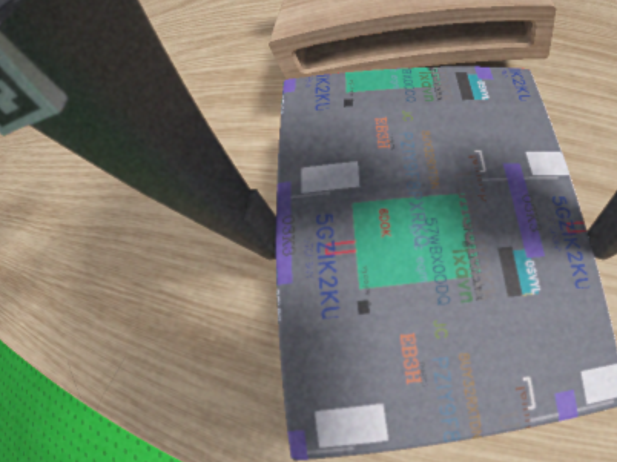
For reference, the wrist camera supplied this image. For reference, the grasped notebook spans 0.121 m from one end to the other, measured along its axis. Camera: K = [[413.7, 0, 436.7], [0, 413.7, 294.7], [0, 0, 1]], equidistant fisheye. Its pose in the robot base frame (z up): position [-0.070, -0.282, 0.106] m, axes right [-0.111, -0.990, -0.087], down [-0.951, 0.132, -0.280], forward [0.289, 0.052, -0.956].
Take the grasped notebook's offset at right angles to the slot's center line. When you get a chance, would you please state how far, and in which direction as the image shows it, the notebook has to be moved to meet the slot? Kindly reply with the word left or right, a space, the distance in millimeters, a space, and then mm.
right 1 mm
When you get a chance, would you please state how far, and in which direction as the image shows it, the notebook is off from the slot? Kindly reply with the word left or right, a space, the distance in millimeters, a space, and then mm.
left 1 mm
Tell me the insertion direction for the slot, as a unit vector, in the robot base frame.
[1.00, -0.05, 0.00]
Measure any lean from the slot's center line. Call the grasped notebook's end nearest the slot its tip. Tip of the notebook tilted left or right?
Left
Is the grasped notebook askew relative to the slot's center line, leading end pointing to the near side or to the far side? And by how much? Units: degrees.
0 degrees
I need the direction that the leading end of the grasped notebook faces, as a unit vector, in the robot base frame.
[1.00, 0.04, 0.02]
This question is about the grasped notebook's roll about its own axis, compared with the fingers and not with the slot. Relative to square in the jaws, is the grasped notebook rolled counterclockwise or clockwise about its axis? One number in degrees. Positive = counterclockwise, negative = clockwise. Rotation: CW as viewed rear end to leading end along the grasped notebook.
-6
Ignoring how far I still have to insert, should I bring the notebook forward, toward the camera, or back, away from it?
I should bring it forward.
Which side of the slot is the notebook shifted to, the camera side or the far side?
The far side, 5 mm.
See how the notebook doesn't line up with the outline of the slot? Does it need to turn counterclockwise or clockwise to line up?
counterclockwise
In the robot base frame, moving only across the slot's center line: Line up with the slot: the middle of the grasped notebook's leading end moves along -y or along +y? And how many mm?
-y, 2 mm
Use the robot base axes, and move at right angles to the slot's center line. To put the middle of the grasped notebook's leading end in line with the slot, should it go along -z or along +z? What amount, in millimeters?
+z, 5 mm
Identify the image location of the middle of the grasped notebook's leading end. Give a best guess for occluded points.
(410, 77)
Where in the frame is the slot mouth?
(412, 41)
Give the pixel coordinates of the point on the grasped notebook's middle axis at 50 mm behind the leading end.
(429, 191)
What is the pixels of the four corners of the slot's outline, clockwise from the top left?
(293, 52), (533, 22), (531, 44), (302, 72)
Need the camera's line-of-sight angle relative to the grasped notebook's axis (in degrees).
44 degrees
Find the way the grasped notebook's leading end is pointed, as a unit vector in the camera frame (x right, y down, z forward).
[-0.15, -0.95, 0.28]
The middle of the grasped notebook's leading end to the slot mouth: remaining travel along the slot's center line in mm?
15 mm
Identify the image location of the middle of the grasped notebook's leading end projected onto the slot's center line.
(413, 67)
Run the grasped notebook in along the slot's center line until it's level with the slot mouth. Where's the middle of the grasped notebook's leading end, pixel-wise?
(409, 51)
